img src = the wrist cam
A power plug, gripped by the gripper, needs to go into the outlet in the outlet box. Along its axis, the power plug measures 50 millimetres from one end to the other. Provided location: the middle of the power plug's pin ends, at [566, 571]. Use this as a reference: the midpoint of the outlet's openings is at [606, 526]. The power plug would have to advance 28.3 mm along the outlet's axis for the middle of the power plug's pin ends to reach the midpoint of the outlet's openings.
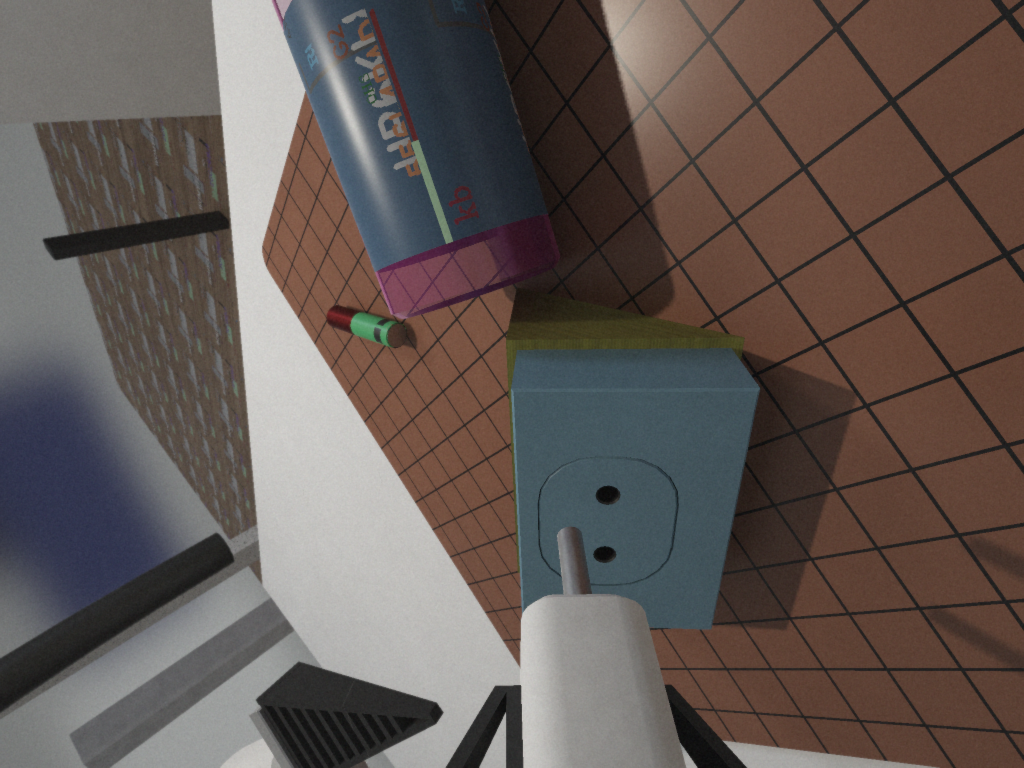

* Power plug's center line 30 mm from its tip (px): [588, 749]
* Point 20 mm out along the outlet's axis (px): [614, 593]
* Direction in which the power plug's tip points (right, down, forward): [-0.01, -0.49, 0.87]
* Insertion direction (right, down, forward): [0.07, -0.47, 0.88]
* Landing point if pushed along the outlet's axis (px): [564, 476]
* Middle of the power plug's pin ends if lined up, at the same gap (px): [618, 627]

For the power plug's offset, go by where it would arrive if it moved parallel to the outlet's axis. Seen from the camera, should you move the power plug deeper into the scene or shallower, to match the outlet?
Deeper

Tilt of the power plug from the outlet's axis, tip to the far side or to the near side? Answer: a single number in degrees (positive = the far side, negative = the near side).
-2

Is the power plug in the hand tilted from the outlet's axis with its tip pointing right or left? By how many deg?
Left, 5 degrees

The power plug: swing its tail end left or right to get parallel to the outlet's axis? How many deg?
Left, 5 degrees

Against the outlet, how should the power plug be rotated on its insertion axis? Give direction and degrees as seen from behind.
Anticlockwise 3°

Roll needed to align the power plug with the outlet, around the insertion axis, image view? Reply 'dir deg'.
ccw 3
